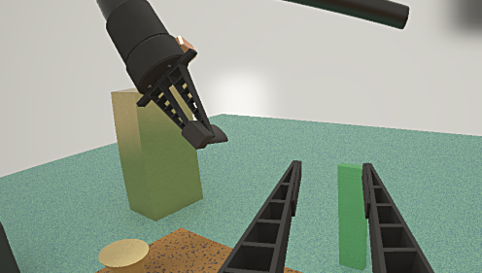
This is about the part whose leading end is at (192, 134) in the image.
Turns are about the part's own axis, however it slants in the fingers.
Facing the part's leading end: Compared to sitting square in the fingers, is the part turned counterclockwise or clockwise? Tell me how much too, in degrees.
counterclockwise, 10.6 degrees

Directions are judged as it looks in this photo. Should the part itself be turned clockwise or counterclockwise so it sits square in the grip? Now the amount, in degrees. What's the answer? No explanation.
clockwise, 10.6 degrees
